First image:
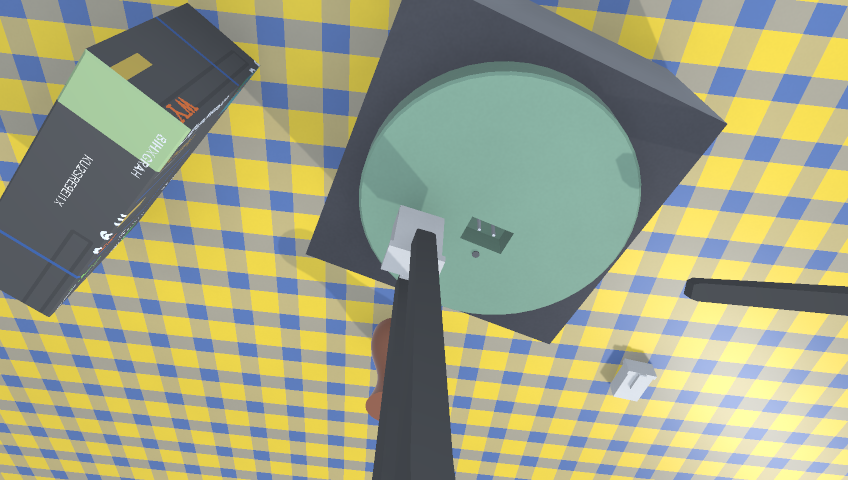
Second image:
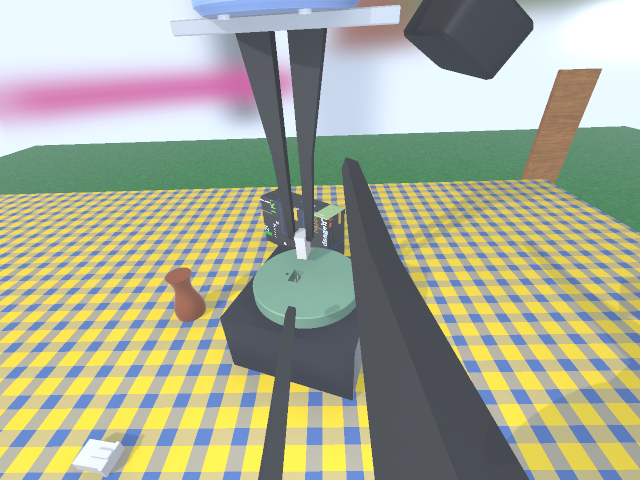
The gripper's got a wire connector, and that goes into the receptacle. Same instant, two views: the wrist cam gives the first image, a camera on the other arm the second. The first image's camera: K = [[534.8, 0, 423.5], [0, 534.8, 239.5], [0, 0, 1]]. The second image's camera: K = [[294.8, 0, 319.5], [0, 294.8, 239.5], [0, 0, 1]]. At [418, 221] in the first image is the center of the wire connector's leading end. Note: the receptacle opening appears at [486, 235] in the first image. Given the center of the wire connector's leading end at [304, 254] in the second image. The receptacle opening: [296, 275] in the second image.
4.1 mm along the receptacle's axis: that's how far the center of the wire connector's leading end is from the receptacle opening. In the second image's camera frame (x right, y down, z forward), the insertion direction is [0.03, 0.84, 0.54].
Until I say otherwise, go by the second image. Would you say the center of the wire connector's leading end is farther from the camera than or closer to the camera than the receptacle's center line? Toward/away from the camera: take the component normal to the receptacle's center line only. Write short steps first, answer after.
The second image: tip at [304, 254], receptacle at [296, 275]
The first image: tip at [418, 221], receptacle at [486, 235]
Let g be the gap along the axis, d the offset away from the second image's camera, and s the offset to the right in the second image
s ≈ 6.7 mm
In the second image it looks 14.0 mm out along the axis: 0.78 g + 0.63 d - 0.01 s = 14.0
In the first image it looks -16.6 mm across the axis (right is positive): -0.99 d + 0.1 s = -16.6
Solving: g = 3.9 mm, d = 17.4 mm
Final answer: Farther

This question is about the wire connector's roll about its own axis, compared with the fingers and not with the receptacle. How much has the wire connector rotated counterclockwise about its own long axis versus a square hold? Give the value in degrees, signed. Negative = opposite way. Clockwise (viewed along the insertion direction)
0

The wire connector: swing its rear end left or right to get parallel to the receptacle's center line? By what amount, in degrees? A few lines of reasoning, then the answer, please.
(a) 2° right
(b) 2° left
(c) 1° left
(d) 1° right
Tip at [304, 254]
10 mm back along its center line: [302, 242]
If it were straight, that would be at [303, 242]
The difference has a component of 0.5 px left
At about 1.47 px/mm, that's 0.5 / 1.47 = 0.3 mm
Its rear end leans asin(0.3 / 10) = 2° that way, so its tip points right
Final answer: a
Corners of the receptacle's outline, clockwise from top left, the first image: [472, 216], [514, 233], [500, 254], [459, 238]
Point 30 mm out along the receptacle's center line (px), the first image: [492, 312]
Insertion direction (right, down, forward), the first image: [0.06, -0.56, 0.83]
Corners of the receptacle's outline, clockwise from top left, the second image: [294, 269], [304, 271], [297, 282], [287, 280]
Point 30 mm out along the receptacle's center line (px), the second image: [292, 236]
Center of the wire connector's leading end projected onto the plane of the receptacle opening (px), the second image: [304, 259]
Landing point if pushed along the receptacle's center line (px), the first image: [419, 213]
